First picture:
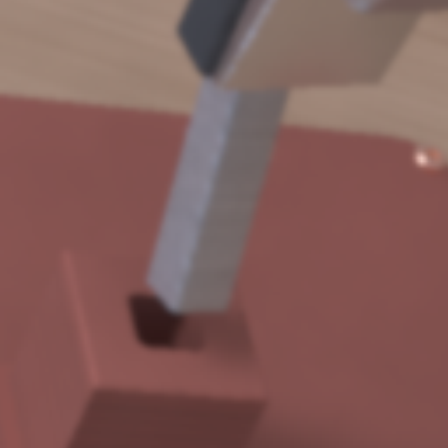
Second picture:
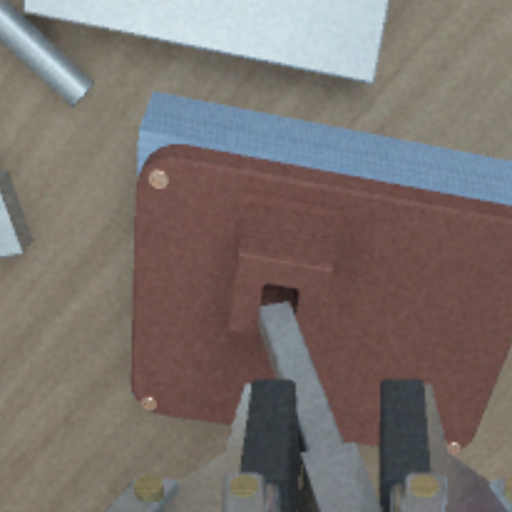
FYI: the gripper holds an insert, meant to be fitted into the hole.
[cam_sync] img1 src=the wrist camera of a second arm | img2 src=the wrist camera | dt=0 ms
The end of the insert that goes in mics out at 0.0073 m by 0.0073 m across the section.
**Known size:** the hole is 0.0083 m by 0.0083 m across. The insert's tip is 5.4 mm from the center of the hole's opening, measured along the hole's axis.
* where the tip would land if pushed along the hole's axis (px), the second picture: (276, 303)
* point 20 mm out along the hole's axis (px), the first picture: (223, 200)
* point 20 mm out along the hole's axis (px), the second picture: (273, 357)
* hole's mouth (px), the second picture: (279, 301)
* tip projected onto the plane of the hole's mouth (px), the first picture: (171, 326)
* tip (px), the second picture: (275, 317)
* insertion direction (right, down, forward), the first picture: [-0.28, 0.73, 0.62]
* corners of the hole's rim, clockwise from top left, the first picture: (124, 292), (193, 298), (207, 353), (138, 347)
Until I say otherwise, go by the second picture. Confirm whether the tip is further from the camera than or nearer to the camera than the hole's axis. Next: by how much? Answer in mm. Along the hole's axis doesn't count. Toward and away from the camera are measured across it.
further, 0.6 mm
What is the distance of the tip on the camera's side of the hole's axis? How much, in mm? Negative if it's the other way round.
-0.6
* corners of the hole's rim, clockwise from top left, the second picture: (263, 282), (300, 289), (295, 319), (258, 313)
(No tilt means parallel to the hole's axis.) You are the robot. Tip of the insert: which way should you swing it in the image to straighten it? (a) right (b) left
a
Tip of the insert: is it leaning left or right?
Left.
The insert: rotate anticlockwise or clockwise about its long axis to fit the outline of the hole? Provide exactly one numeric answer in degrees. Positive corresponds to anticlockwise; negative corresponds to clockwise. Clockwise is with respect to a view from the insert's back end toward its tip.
-11
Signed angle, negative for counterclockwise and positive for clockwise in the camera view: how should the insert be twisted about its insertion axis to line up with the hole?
11°
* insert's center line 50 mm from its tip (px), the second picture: (334, 482)
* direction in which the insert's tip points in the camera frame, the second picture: [-0.28, -0.70, 0.66]
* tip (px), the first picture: (187, 294)
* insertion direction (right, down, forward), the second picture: [0.00, -0.70, 0.72]
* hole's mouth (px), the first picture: (166, 322)
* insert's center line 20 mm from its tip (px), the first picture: (231, 137)
